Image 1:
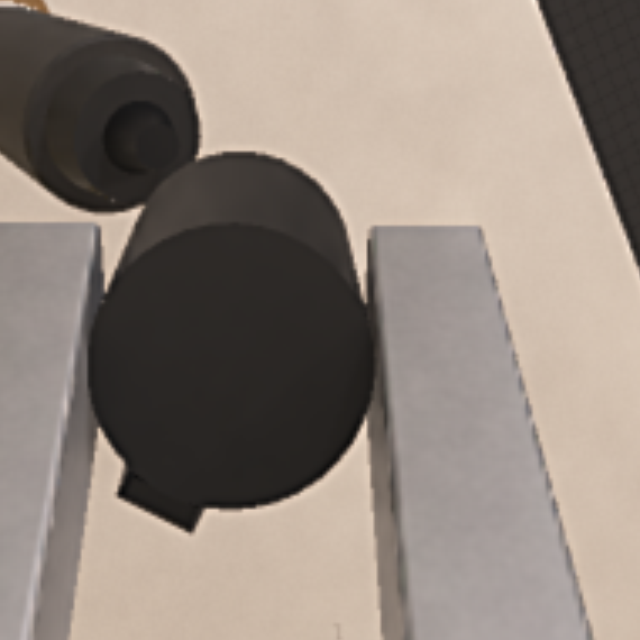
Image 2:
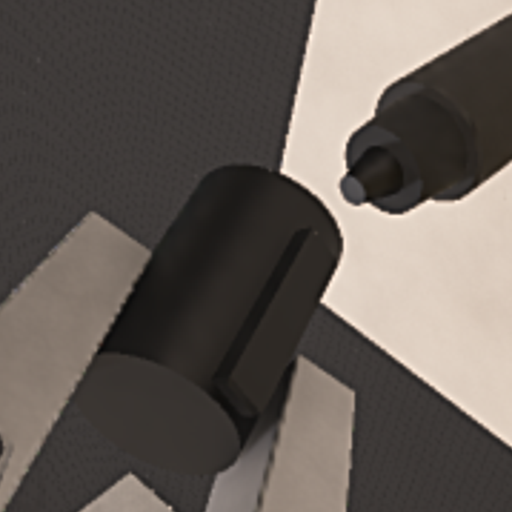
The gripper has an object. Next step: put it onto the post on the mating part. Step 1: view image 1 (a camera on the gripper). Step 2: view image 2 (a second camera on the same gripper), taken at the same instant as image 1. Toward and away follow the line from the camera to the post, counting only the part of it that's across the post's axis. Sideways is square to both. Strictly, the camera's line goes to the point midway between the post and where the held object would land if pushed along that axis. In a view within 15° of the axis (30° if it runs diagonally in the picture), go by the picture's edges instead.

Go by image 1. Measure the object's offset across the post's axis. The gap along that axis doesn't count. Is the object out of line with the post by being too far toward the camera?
No
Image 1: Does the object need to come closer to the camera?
Yes.
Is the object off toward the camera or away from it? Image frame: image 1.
away
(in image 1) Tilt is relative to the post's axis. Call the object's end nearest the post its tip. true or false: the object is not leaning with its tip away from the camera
false
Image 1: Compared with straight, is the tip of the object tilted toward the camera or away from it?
The tip is tilted 18° away from the camera.
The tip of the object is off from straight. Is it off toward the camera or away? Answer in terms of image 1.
away
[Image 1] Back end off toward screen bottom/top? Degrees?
Toward screen bottom, 12°
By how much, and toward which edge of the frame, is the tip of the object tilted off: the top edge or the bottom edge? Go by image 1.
12° toward the top edge
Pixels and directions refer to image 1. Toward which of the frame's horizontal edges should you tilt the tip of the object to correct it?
Toward the bottom edge
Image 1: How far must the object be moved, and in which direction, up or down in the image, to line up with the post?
5 mm up
